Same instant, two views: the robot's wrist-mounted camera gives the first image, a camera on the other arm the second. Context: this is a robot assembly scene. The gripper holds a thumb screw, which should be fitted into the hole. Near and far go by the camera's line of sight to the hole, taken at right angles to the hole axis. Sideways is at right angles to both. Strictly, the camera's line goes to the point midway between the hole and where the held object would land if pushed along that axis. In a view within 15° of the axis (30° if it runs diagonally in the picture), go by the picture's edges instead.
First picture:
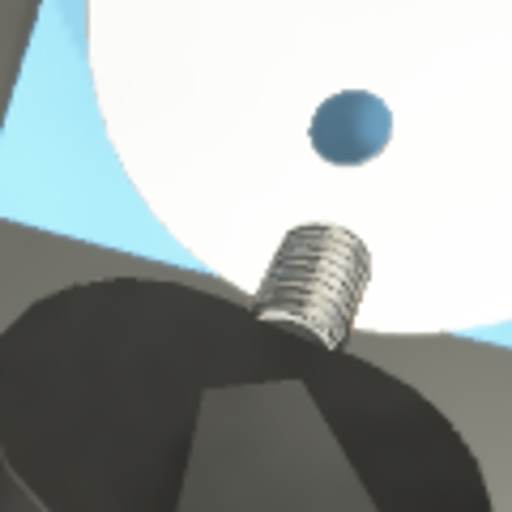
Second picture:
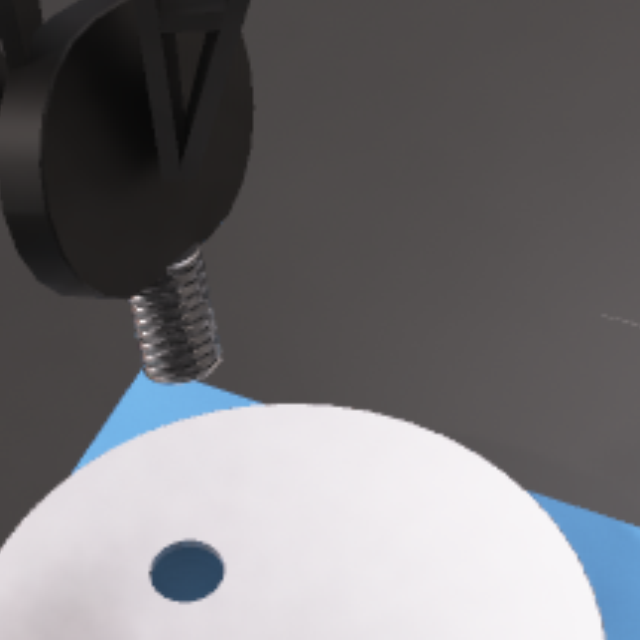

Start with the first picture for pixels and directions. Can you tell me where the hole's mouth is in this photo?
(351, 129)

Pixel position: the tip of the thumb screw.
(325, 257)

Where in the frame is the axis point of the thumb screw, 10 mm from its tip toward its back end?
(298, 322)

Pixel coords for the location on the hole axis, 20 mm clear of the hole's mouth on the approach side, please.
(377, 207)

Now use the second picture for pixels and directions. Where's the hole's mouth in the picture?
(187, 570)

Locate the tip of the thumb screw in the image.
(183, 366)

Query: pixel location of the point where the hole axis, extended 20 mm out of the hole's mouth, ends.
(171, 479)

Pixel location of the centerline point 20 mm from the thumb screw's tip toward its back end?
(152, 213)

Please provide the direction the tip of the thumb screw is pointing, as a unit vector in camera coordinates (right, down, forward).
[0.18, 0.83, 0.52]

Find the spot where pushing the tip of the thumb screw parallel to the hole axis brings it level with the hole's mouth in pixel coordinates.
(207, 529)

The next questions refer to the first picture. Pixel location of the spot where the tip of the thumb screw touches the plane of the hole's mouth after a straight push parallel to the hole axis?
(291, 118)

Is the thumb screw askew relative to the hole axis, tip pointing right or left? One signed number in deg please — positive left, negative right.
-22

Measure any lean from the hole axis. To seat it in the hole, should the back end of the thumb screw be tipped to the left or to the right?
right

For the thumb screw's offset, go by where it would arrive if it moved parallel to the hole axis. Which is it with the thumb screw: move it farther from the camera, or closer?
Move it farther from the camera, 4 mm.

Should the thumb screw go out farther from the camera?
Yes

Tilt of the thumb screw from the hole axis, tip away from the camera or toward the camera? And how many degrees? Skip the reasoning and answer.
3 degrees toward

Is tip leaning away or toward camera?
toward
